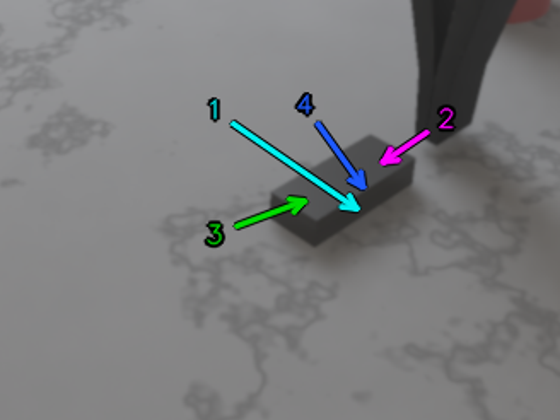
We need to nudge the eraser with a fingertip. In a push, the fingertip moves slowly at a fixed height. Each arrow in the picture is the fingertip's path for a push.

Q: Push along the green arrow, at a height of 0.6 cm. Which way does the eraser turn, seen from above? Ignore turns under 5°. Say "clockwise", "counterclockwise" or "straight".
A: straight
